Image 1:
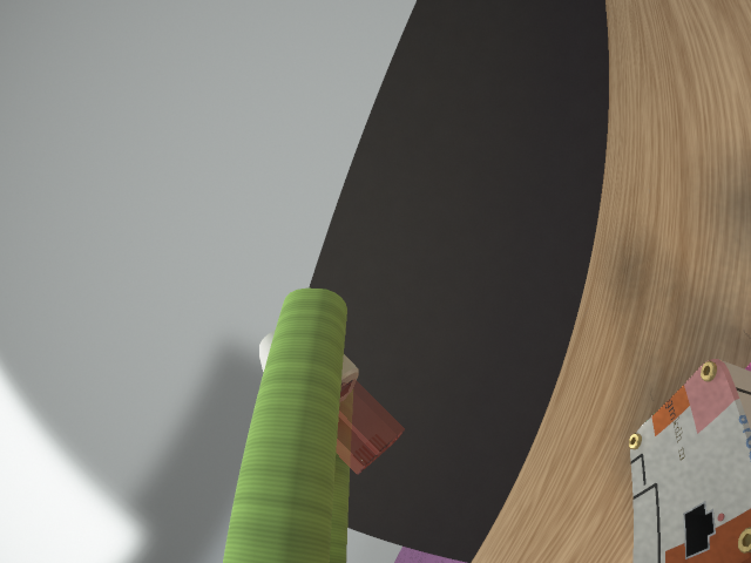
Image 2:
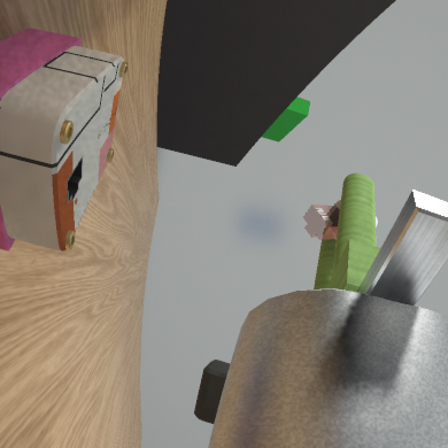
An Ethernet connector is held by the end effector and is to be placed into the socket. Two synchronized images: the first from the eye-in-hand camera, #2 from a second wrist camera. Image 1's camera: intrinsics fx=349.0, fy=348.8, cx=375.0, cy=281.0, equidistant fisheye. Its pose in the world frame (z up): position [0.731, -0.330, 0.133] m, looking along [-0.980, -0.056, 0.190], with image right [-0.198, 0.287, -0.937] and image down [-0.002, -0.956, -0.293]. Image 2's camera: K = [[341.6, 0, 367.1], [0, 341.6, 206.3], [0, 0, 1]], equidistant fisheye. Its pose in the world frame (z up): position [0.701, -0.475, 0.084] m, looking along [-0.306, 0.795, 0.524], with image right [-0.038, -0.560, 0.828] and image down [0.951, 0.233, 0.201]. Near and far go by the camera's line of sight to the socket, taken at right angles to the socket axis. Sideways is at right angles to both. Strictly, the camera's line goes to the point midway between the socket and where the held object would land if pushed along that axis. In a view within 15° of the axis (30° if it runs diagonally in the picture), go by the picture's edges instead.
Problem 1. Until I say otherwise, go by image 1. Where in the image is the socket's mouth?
(696, 530)
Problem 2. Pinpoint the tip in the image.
(381, 452)
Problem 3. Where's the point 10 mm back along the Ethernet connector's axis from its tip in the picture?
(347, 417)
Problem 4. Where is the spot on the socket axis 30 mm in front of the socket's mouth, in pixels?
(612, 527)
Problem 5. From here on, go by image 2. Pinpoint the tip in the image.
(315, 222)
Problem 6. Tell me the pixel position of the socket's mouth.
(74, 179)
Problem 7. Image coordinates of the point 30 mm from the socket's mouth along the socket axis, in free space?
(162, 199)
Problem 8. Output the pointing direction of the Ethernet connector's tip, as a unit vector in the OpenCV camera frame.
[-0.55, -0.03, -0.83]
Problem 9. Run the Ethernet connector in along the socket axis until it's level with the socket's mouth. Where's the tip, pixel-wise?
(80, 169)
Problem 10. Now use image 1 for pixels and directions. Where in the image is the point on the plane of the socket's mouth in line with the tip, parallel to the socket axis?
(694, 513)
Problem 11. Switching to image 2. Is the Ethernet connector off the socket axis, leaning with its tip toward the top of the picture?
no
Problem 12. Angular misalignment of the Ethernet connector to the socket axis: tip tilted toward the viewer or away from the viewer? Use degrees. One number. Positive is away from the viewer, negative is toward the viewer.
-25
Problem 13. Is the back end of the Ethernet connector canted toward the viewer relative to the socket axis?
no
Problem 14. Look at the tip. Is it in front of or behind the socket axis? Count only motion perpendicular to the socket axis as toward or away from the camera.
behind
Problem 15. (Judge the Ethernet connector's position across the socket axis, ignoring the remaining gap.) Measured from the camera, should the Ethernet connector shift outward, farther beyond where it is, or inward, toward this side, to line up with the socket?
Inward
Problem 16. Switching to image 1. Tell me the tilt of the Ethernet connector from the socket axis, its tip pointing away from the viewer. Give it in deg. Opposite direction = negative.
-1
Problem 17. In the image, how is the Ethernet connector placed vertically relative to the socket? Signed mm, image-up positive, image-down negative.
+4.6 mm
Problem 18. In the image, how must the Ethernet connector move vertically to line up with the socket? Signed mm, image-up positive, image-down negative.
-4.6 mm
